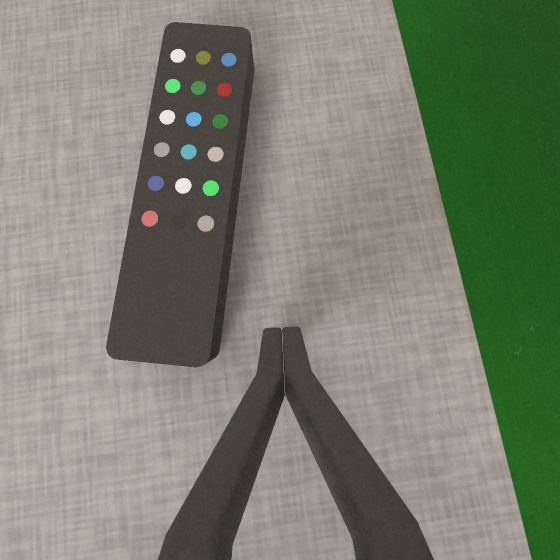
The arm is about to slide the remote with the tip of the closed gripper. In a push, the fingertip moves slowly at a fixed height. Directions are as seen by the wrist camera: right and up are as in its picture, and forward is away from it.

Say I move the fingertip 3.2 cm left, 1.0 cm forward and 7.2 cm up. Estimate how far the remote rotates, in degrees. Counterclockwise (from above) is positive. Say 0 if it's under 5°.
0
